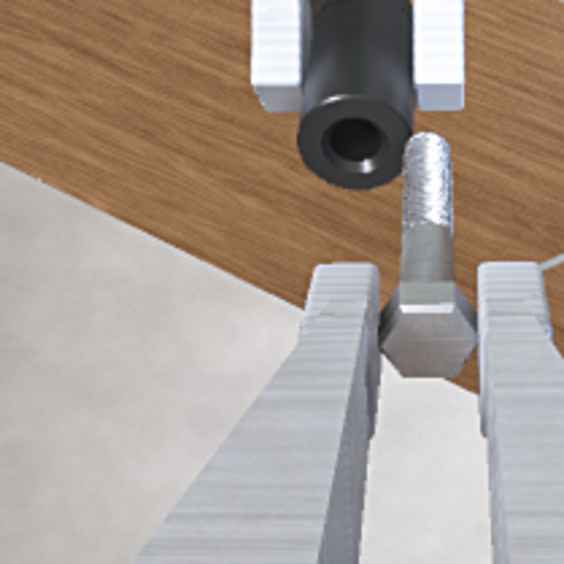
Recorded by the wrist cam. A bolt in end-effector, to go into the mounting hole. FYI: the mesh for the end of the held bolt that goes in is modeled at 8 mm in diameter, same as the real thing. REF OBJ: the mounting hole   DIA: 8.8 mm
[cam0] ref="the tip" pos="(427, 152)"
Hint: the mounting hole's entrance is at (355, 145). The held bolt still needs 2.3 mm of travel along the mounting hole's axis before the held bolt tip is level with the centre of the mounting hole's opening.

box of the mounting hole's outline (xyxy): [329, 123, 381, 166]
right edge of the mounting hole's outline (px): (381, 147)
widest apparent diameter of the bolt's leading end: 46 px
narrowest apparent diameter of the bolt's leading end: 40 px
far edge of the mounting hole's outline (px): (354, 166)
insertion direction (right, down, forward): [-0.01, -0.71, 0.70]
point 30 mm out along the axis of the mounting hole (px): (345, 264)
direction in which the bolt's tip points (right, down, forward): [-0.02, -0.63, 0.78]
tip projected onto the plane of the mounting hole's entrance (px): (427, 144)
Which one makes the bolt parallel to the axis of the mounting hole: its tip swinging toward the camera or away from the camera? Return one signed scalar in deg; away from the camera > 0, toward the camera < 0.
-7
